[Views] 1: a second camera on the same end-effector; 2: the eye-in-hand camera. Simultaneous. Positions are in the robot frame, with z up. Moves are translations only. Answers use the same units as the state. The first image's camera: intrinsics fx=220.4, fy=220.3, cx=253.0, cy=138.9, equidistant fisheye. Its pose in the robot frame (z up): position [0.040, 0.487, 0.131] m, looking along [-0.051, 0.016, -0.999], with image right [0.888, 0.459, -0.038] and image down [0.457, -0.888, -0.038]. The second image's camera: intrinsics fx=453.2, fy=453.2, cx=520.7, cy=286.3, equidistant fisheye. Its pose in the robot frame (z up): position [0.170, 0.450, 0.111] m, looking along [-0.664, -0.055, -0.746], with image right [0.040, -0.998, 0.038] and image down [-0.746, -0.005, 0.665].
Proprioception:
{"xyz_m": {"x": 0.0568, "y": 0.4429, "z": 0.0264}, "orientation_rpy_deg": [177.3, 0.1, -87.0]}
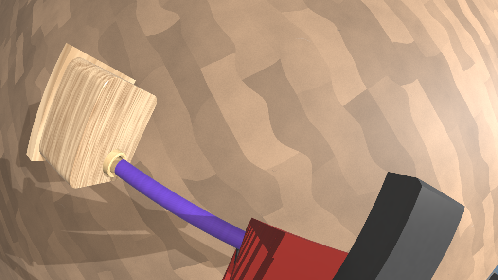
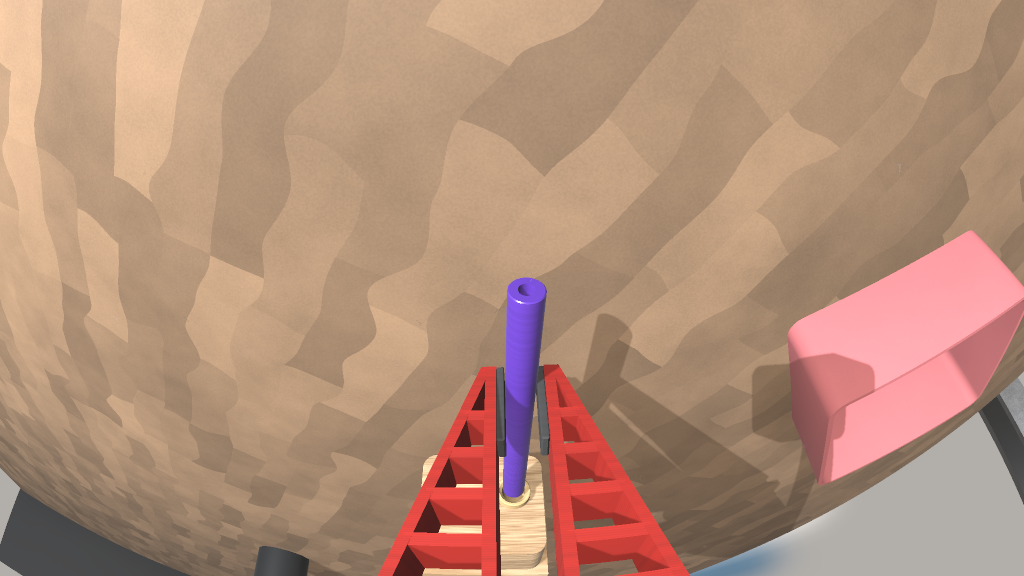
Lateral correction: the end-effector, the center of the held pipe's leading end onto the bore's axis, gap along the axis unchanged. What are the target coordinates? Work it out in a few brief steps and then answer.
Now at {"x": 0.0568, "y": 0.4429, "z": 0.0264}
Move by {"x": 0.0000, "y": 0.0000, "z": 0.0003}
x: 0.0568 + 0.0000 = 0.0568
y: 0.4429 + 0.0000 = 0.4429
z: 0.0264 + 0.0003 = 0.0267
=> {"x": 0.0568, "y": 0.4429, "z": 0.0267}
